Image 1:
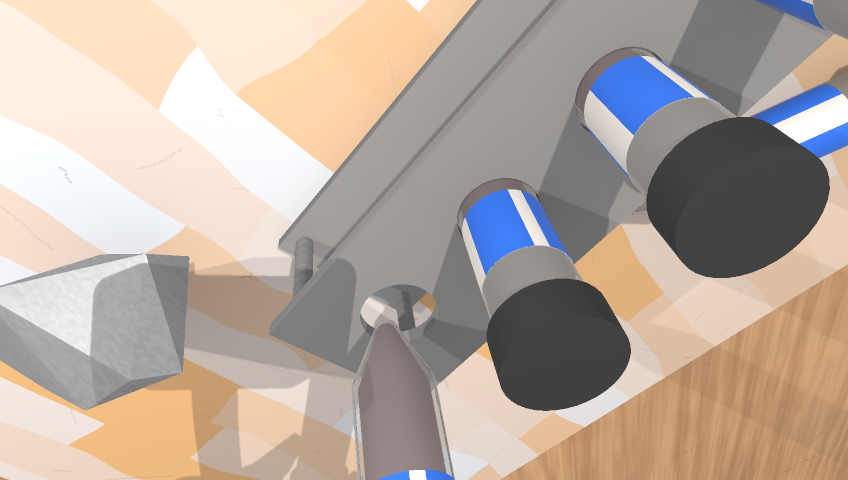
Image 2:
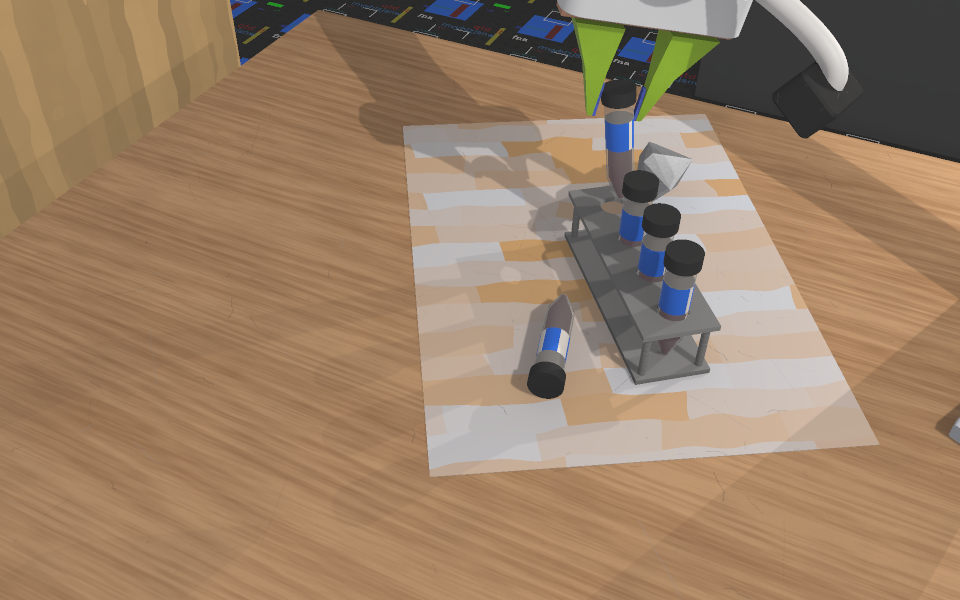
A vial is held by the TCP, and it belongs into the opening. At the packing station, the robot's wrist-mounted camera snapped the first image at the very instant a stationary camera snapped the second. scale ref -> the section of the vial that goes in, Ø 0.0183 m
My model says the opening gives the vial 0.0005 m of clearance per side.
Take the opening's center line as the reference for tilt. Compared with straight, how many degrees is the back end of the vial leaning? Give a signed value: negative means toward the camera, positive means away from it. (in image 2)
+3°

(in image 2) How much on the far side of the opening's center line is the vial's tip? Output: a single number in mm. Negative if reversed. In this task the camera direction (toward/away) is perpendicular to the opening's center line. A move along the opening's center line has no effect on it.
2.6

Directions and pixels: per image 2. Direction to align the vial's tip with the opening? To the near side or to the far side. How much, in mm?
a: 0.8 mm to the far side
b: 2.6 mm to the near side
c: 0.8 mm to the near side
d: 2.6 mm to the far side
b

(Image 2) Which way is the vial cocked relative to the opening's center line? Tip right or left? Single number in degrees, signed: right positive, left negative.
8

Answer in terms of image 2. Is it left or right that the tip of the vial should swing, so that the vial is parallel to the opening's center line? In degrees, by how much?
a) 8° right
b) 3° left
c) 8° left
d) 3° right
c
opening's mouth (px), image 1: (399, 314)
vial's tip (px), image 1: (385, 325)
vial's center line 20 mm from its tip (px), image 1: (395, 399)
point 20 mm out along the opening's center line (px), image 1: (408, 376)
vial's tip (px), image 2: (620, 197)
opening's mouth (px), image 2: (614, 205)
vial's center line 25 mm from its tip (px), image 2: (620, 165)
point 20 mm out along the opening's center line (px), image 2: (617, 181)
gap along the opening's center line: 5.3 mm
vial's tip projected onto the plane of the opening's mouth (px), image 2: (619, 203)
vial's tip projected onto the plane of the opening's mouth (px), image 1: (383, 310)

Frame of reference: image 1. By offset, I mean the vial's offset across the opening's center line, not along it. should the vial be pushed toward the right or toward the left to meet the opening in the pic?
toward the right
